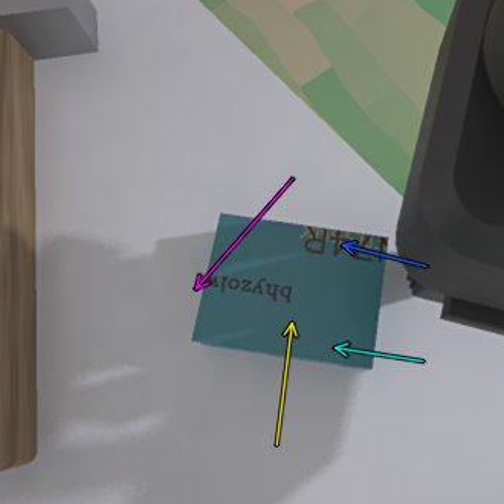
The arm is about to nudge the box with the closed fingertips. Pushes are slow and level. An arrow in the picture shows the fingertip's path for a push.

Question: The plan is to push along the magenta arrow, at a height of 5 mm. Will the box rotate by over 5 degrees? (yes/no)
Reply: yes
